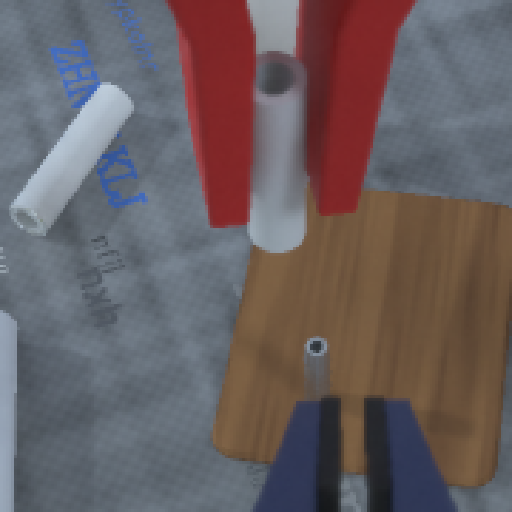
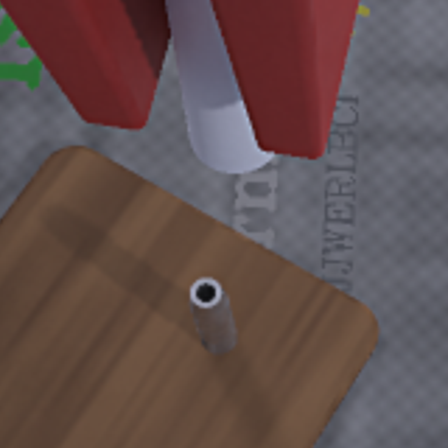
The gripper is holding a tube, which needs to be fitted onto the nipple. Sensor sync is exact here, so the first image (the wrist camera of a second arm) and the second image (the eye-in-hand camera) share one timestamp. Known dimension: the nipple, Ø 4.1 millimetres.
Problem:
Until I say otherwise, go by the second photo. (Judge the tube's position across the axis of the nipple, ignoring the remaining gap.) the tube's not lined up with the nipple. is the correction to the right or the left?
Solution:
to the left
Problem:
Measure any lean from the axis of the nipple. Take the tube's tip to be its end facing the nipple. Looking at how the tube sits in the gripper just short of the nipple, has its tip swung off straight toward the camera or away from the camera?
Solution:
Its tip has swung 5.5° toward the camera.
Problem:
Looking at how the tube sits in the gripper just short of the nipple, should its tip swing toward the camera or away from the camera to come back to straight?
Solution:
Its tip should swing 5.5° away from the camera.
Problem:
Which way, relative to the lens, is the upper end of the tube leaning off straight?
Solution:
Away from the lens
